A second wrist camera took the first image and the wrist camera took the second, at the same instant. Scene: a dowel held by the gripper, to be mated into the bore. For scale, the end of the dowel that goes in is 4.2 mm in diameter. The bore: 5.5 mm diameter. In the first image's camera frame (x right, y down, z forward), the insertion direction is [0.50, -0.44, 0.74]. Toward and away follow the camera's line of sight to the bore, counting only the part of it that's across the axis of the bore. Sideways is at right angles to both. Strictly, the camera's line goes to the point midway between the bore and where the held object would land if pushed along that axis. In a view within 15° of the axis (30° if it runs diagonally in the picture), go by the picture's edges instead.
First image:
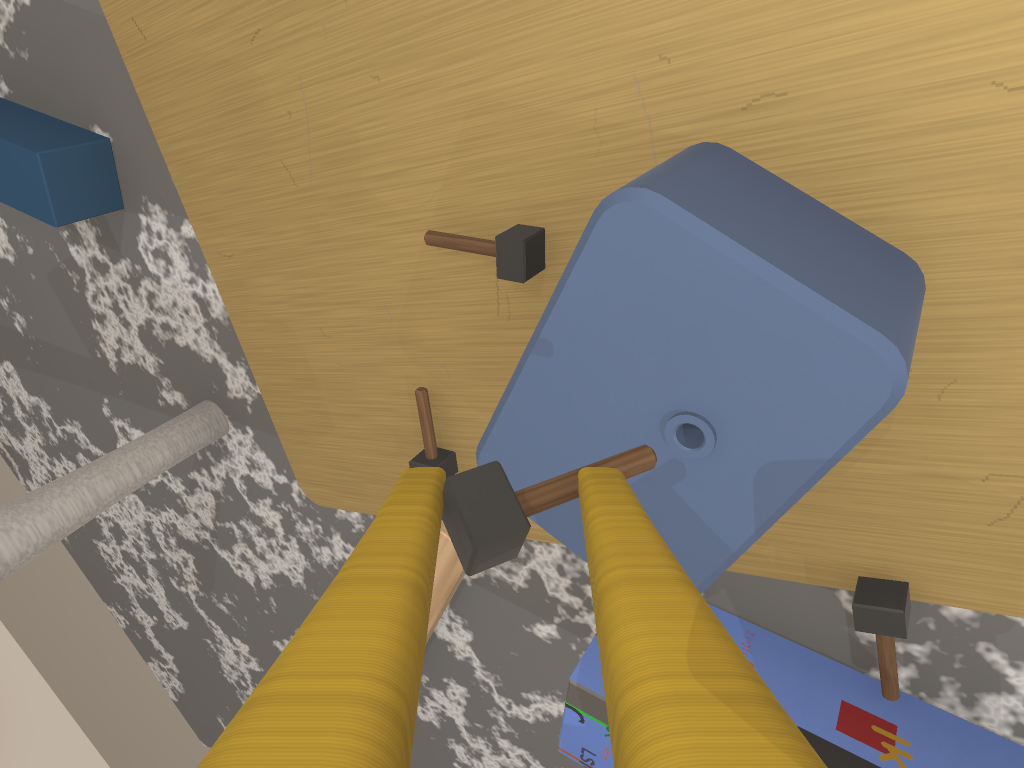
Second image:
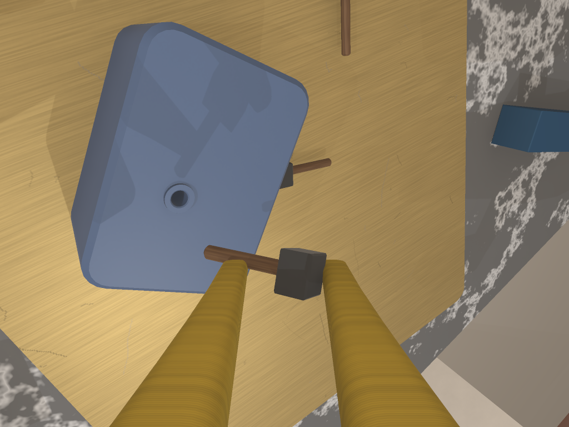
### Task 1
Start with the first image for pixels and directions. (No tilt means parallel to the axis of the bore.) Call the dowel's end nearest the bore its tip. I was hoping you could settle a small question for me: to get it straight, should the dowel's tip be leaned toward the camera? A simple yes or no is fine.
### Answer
No

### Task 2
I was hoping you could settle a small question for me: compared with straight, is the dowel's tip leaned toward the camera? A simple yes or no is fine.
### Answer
Yes
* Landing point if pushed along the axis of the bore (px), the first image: [692, 396]

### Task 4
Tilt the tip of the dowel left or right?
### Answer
Left
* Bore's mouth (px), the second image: [179, 199]
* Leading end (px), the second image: [206, 251]
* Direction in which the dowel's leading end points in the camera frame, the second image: [-0.89, -0.14, 0.43]
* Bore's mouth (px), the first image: [689, 437]

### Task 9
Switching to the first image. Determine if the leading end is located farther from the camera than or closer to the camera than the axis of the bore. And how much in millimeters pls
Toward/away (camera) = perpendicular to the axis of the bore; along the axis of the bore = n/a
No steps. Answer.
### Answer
8 mm closer

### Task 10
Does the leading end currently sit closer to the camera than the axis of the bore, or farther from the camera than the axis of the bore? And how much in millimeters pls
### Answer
8 mm closer
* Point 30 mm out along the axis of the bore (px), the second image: [213, 237]
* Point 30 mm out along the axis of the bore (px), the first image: [628, 531]
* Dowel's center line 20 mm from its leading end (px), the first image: [542, 496]
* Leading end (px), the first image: [651, 455]
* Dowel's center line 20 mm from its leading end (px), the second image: [267, 265]
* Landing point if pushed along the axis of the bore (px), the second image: [184, 223]

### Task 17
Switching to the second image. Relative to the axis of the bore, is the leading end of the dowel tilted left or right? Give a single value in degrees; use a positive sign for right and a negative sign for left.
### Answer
-33.2

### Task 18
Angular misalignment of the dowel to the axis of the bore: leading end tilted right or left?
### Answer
Left

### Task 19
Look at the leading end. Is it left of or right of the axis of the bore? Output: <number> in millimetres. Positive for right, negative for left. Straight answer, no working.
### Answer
1

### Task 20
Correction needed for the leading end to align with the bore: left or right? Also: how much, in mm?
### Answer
1 mm left
